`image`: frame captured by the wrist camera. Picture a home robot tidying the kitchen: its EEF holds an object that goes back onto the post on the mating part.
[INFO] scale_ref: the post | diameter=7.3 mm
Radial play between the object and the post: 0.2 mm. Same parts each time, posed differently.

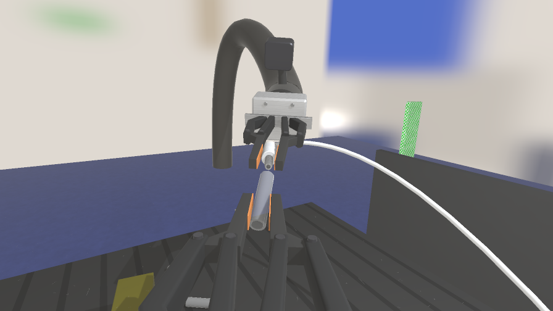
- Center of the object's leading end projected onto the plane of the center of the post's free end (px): (267, 168)
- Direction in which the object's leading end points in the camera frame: [0.10, -0.58, 0.81]
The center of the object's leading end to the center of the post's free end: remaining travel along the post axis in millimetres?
Hard to tell from this far: roughly 0 to 21 mm. A closer look would help.

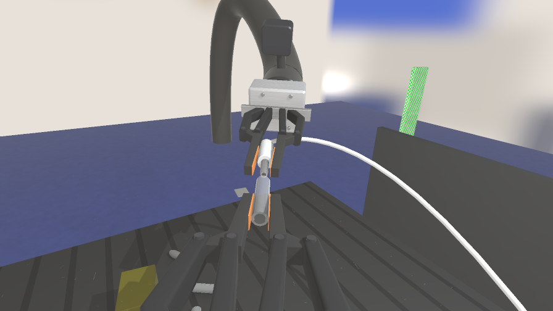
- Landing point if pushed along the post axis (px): (263, 174)
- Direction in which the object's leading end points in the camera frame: [0.00, -0.40, 0.92]
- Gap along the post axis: 11 mm

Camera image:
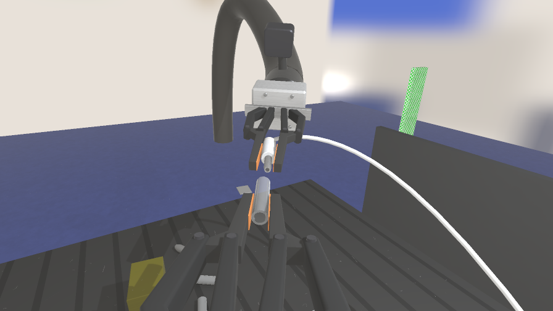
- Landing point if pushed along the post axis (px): (264, 167)
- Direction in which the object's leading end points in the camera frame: [0.00, -0.36, 0.93]
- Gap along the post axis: 27 mm

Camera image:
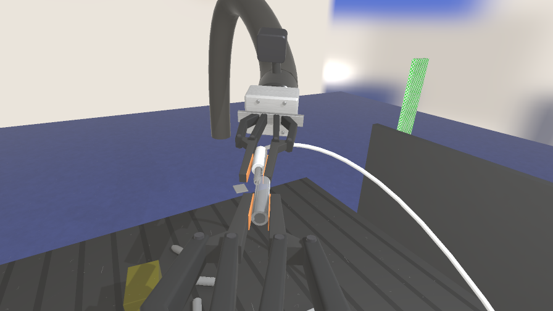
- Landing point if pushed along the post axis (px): (264, 165)
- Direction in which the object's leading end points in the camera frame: [0.00, -0.38, 0.92]
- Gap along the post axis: 28 mm

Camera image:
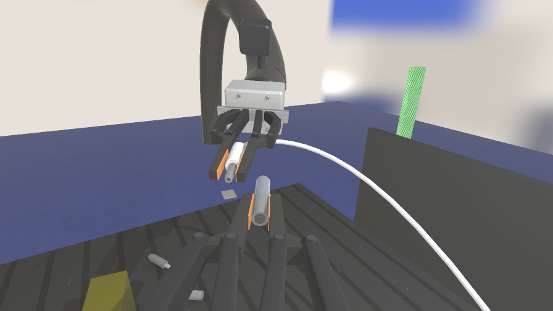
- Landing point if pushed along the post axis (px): (263, 180)
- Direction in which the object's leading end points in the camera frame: [0.00, -0.39, 0.92]
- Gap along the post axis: 2 mm

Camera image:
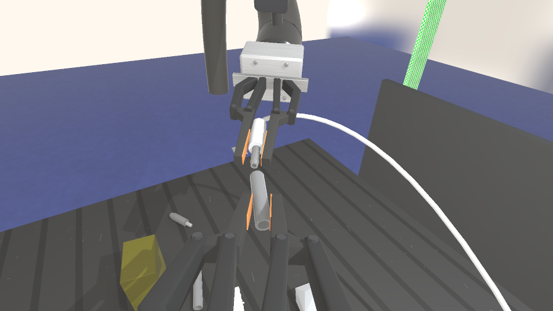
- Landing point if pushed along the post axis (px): (257, 168)
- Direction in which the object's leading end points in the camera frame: [-0.15, -0.58, 0.80]
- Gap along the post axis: 9 mm

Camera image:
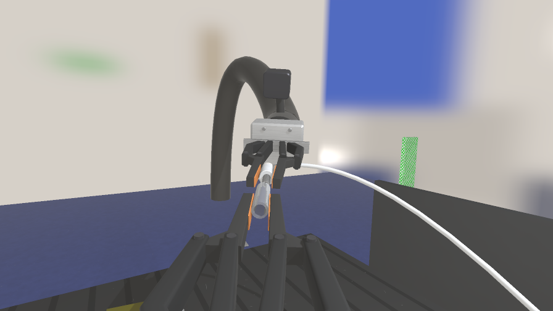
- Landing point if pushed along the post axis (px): (264, 184)
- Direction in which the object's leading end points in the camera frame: [0.00, -0.16, 0.99]
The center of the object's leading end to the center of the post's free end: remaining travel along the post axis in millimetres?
Hard to tell when looking along the axis: roughly 0 to 17 mm. A side view would settle it.

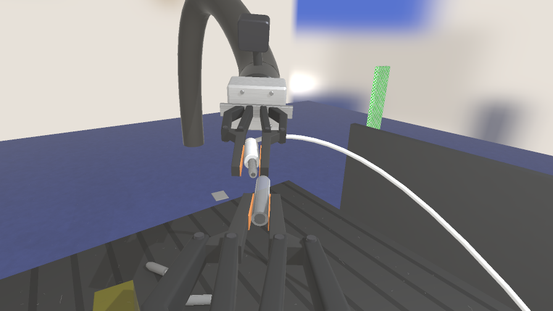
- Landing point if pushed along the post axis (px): (263, 180)
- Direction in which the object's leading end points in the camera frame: [0.00, -0.40, 0.92]
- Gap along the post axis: 1 mm
